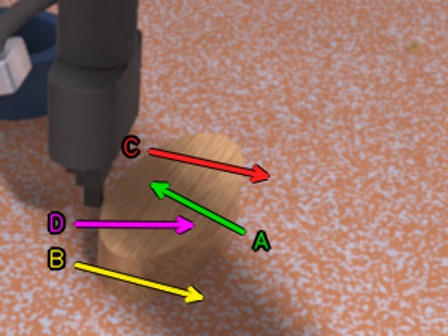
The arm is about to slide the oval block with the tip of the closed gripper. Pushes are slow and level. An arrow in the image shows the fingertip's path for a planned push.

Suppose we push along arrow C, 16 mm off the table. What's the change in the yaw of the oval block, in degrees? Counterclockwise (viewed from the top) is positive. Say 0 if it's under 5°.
-30
